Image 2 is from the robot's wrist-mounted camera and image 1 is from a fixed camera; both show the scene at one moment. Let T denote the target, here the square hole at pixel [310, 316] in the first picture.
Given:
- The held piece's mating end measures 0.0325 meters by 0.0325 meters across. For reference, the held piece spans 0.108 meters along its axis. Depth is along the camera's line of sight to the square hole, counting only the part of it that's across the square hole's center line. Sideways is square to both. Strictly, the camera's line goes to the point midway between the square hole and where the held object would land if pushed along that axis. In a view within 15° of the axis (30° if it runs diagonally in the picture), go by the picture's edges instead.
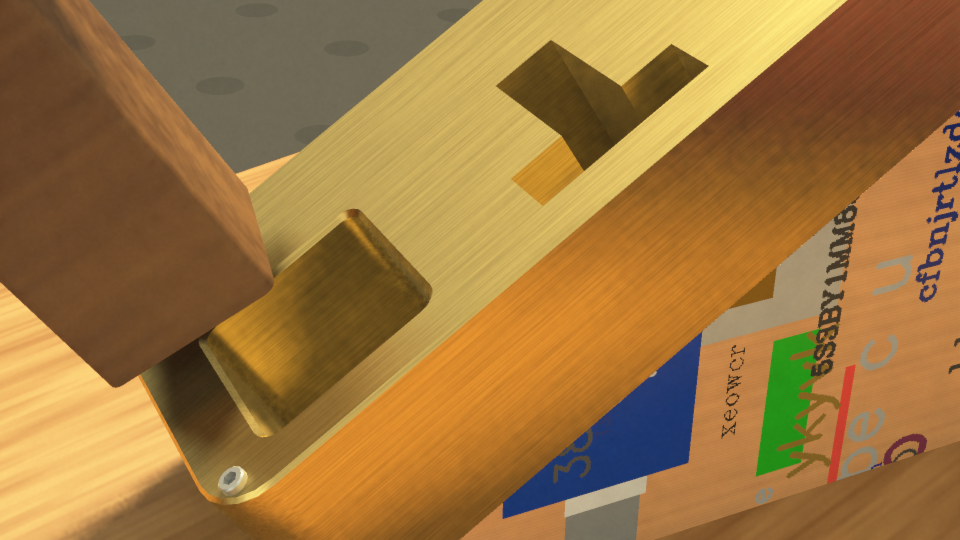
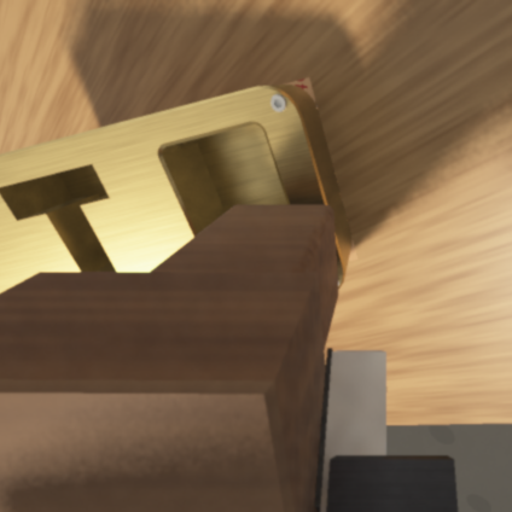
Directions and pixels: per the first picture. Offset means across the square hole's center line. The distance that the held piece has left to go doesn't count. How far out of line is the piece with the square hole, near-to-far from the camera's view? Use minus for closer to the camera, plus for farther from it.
+23.2 mm
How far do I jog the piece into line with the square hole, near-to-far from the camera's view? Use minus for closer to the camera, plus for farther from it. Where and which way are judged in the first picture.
-23.2 mm
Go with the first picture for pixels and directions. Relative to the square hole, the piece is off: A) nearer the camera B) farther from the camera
B
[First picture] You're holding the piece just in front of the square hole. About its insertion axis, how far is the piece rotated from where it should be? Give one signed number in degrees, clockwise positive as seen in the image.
+12°
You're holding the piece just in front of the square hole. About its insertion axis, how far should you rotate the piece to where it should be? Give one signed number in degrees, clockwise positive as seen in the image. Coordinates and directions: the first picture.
-12°
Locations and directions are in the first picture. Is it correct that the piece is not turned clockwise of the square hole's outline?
No
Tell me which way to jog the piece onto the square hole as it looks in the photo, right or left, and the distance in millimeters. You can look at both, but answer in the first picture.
Right, 11.9 millimeters
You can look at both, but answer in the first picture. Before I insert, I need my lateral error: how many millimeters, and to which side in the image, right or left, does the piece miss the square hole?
11.9 mm, left
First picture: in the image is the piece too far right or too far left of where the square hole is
too far left
